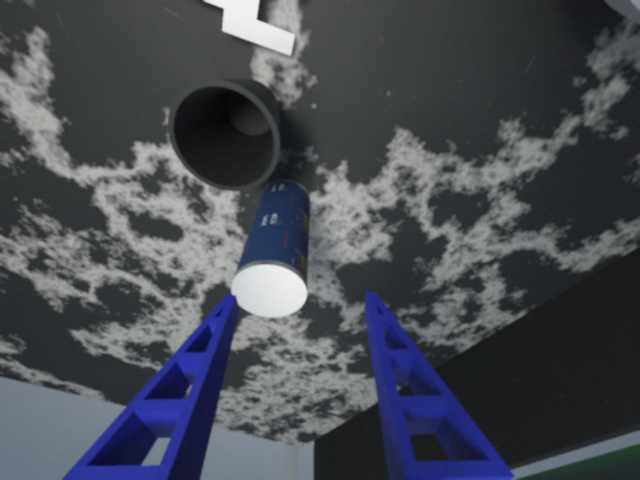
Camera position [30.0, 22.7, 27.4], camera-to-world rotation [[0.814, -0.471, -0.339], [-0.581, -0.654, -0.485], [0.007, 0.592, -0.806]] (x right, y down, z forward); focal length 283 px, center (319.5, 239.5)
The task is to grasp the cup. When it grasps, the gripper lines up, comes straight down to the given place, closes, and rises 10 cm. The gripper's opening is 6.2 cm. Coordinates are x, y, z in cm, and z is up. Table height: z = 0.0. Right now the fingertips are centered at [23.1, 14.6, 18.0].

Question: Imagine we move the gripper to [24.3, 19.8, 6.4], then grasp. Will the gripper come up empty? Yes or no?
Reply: No
